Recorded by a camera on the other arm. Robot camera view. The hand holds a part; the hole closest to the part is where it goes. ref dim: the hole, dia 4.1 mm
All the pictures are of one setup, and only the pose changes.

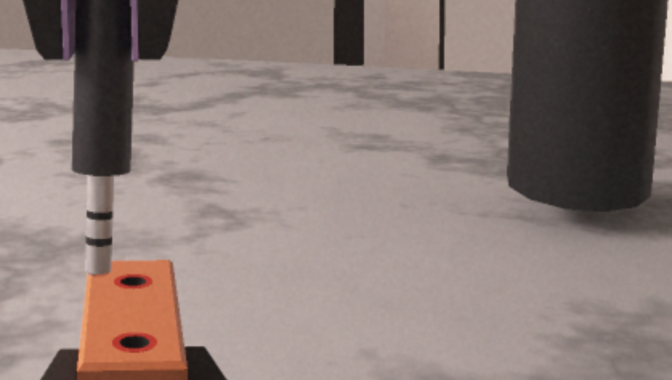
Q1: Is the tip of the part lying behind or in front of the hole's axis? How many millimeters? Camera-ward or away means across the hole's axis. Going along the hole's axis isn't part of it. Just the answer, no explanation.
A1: in front, 0.2 mm

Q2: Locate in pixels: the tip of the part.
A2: (98, 273)

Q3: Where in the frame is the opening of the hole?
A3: (134, 342)

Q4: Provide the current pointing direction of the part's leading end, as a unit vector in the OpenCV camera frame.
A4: [-0.03, 1.00, 0.07]

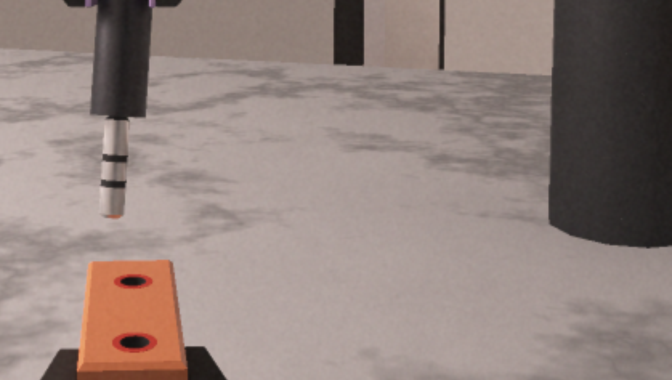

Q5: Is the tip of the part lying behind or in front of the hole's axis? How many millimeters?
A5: behind, 5.8 mm

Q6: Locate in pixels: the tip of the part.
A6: (111, 217)

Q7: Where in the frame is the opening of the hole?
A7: (134, 342)

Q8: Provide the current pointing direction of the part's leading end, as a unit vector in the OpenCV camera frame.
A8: [-0.06, 1.00, -0.06]
